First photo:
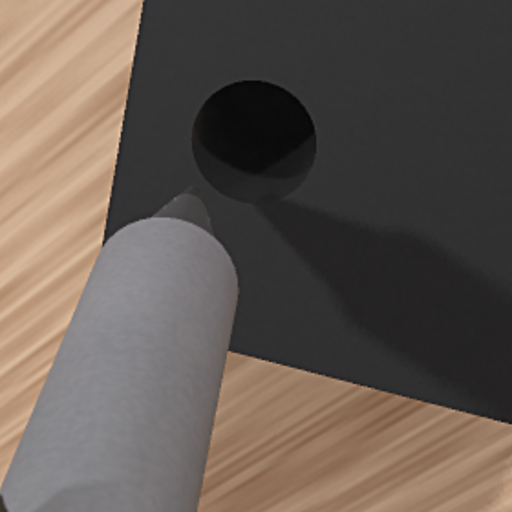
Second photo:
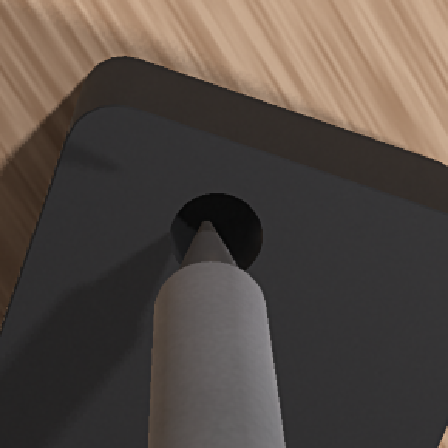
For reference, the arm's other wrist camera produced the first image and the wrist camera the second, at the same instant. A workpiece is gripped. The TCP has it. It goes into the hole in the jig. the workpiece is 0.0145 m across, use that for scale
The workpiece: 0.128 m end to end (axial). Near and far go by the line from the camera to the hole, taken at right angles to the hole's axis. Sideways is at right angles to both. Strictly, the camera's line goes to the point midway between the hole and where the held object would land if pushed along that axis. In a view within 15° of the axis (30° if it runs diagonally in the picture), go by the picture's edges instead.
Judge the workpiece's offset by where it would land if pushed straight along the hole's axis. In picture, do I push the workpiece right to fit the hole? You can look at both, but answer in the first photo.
Yes
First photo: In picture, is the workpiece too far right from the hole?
No
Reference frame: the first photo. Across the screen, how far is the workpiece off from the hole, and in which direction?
3.8 mm to the left
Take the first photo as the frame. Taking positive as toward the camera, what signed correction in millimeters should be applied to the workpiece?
+4.7 mm
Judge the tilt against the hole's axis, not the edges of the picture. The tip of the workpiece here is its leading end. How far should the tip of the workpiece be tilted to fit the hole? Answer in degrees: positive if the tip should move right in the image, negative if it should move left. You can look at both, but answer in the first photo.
+4°
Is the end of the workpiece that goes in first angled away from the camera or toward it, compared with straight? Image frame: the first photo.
away
